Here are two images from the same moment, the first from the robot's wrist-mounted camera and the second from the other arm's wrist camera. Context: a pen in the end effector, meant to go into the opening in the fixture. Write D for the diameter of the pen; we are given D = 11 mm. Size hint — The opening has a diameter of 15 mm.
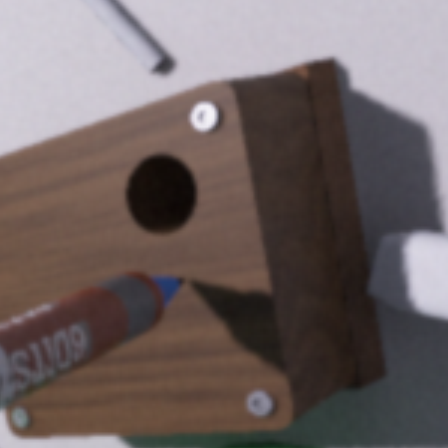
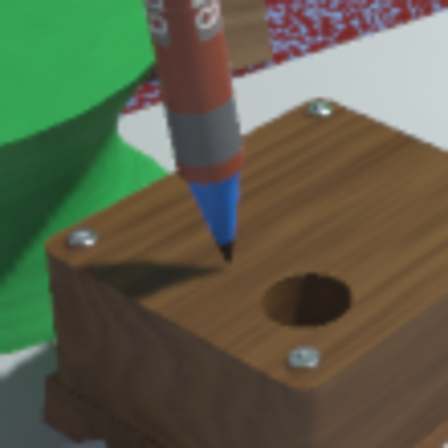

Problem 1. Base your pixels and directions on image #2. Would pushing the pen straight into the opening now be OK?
No. Tilt the pen's back end 6 degrees right and 4 degrees farther from the camera, pivoting on its leading end. Move the pen 12.6 mm right and 10.5 mm closer to the camera. Then push it straight in.
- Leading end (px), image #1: (181, 280)
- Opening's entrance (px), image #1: (160, 195)
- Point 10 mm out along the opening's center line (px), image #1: (131, 202)
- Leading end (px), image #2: (228, 260)
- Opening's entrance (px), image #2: (307, 300)
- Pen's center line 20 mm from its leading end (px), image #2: (211, 166)
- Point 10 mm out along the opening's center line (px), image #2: (306, 250)
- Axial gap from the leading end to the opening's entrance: 1.7 mm
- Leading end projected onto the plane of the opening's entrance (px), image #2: (229, 269)
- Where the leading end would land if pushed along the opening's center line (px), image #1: (186, 278)
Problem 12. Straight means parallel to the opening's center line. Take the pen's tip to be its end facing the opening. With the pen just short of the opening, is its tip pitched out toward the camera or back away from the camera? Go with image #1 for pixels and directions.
Back away from the camera
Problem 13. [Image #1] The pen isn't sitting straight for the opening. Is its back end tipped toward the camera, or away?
Toward
